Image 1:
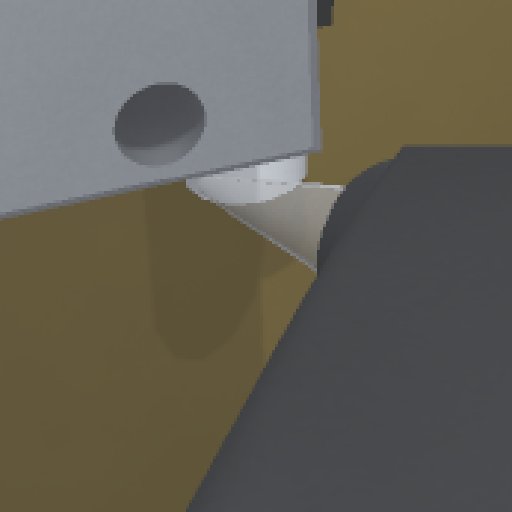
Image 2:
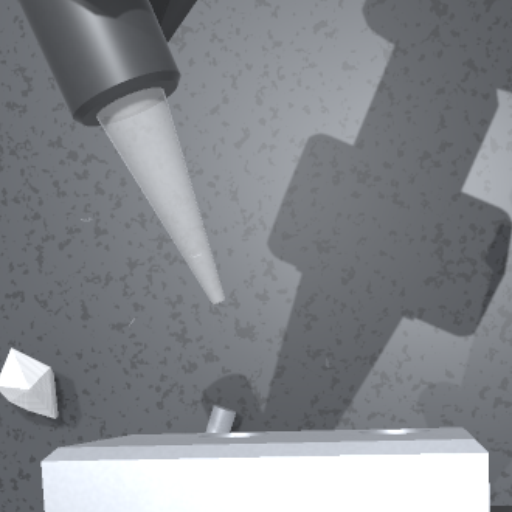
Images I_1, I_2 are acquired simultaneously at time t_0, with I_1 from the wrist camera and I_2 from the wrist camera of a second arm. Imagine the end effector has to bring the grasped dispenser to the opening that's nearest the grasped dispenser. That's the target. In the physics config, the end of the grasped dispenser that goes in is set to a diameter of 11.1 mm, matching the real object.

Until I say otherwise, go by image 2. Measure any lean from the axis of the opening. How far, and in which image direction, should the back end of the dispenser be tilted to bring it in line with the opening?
22° to the right

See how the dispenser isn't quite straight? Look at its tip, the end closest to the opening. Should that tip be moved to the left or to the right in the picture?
Left

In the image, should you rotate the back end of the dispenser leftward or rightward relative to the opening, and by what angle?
Rightward, 22°

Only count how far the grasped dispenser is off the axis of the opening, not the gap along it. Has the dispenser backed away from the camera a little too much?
No

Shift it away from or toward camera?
Away

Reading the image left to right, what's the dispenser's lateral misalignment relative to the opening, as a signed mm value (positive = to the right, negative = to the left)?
-1.6 mm

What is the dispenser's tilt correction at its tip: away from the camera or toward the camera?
The tip needs 7° toward the camera.

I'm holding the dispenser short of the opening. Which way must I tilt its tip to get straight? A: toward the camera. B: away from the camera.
A
